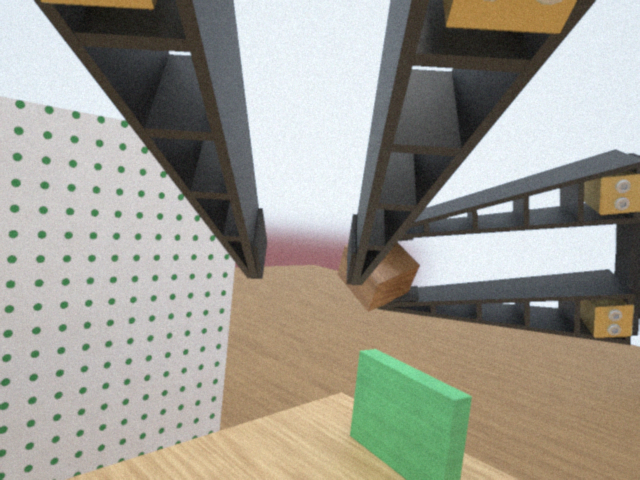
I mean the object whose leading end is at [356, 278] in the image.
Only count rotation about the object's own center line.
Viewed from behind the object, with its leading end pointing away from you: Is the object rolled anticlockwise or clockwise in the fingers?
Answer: Anticlockwise
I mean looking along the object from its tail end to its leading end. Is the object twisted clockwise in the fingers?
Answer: No
